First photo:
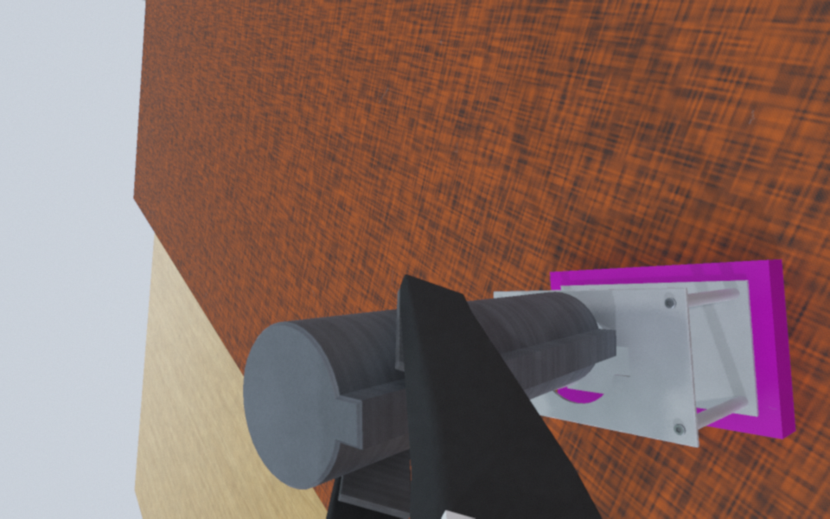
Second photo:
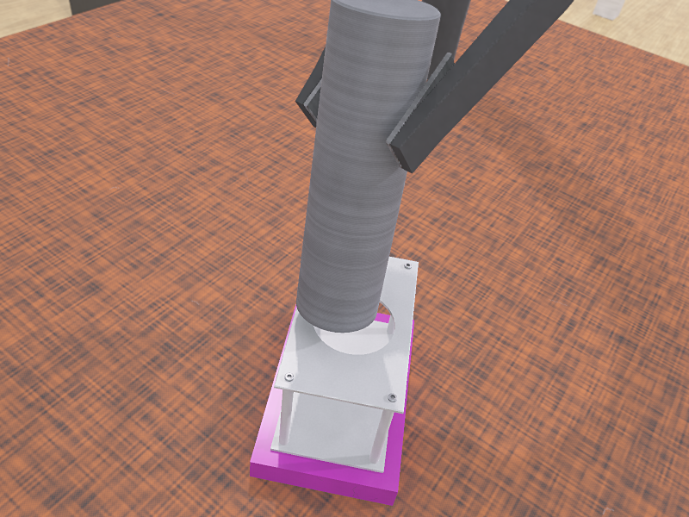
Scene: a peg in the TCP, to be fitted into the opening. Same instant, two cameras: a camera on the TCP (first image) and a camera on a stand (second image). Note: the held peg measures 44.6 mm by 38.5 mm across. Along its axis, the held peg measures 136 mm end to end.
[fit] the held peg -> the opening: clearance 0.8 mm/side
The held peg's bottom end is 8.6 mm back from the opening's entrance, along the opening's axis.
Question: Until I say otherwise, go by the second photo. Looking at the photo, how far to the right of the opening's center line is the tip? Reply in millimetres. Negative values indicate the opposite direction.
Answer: -9.3

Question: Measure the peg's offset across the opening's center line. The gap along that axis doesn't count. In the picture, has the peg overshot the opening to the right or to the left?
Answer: It has overshot to the left.

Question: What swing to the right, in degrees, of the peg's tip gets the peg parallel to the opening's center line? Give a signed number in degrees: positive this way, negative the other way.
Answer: 0

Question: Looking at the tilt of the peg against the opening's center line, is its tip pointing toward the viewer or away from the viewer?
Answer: Toward

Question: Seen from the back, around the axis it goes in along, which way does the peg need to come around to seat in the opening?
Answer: Counterclockwise

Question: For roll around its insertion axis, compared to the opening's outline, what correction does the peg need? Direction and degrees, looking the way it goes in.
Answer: Counterclockwise 3°

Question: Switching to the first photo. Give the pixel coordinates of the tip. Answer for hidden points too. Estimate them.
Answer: [557, 337]

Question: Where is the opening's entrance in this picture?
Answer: [572, 356]

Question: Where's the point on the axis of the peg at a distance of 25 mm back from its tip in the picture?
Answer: [526, 344]

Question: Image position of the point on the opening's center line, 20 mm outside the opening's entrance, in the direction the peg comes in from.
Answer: [542, 363]

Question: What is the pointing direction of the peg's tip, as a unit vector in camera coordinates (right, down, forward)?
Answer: [0.66, -0.01, 0.75]

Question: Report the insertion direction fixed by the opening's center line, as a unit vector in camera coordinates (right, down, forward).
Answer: [0.79, -0.02, 0.62]

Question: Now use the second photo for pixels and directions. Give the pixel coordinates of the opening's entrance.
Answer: [354, 320]

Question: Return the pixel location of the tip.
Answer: [336, 306]

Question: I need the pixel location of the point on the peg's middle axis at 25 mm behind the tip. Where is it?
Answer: [343, 263]

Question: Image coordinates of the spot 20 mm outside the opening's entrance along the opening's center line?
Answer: [359, 293]

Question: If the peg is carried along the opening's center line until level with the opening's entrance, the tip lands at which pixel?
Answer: [334, 318]

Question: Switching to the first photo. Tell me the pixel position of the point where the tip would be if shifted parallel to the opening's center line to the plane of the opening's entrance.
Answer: [569, 334]
